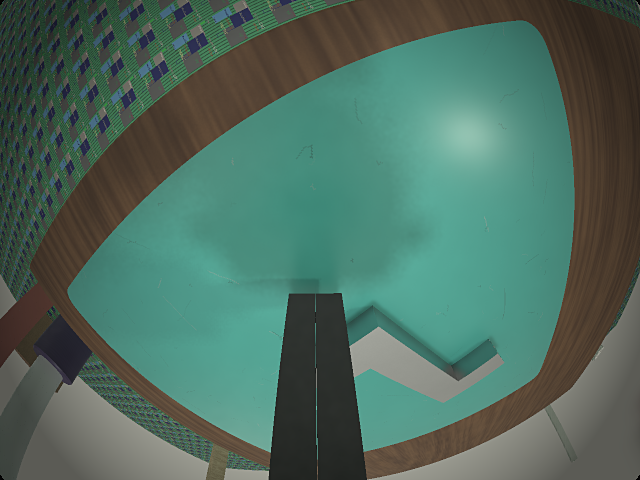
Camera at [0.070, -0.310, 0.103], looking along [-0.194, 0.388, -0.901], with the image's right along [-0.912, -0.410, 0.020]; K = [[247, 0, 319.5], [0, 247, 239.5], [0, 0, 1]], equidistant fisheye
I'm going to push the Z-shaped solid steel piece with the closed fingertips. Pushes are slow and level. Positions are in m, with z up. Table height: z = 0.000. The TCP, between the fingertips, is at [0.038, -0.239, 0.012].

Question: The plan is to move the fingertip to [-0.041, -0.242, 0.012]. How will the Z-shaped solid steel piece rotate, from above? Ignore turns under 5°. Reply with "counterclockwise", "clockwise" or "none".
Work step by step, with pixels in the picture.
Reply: The push goes from [315, 304] to [437, 333].
In the picture, it goes mostly right.
The center of mass is at [417, 367]. Projected to the push's height, it's at [419, 371].
The push's line passes above the center of mass.
Pushing right, above the center of mass, turns it clockwise.
Answer: clockwise

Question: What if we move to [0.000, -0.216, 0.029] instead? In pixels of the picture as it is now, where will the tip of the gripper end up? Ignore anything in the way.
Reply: [364, 373]

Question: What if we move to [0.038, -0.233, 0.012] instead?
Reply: [310, 312]

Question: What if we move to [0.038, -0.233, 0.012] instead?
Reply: [311, 312]

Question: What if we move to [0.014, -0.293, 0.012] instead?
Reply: [419, 228]

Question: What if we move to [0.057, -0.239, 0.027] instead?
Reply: [273, 313]
